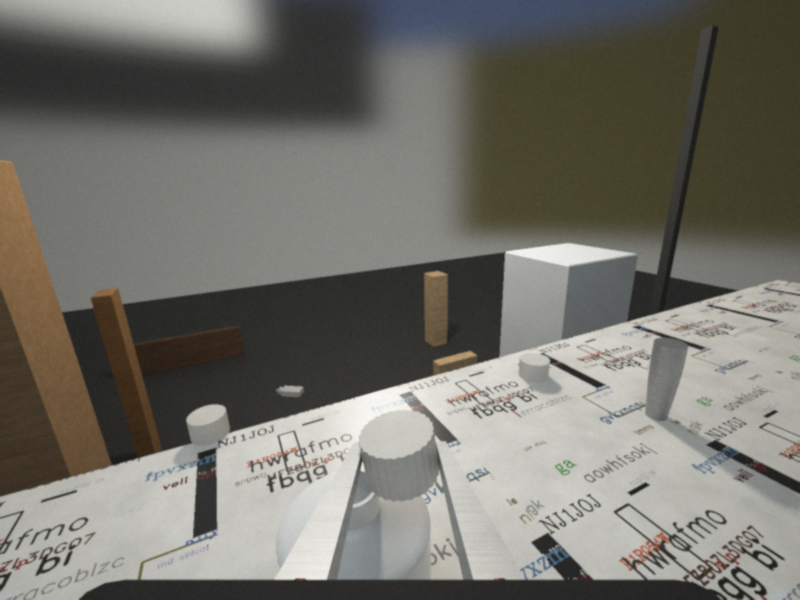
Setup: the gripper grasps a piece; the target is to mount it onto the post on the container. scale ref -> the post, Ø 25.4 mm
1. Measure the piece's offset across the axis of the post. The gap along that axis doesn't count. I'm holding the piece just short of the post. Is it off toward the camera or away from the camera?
It's off toward the camera.
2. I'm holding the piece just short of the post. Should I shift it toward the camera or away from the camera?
I should shift it away from the camera.
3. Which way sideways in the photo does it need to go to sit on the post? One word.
left
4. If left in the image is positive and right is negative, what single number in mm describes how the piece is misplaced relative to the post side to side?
-24 mm
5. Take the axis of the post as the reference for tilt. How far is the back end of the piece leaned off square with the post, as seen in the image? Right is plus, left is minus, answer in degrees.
-7°
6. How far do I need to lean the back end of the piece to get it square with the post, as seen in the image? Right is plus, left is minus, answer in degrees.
7°
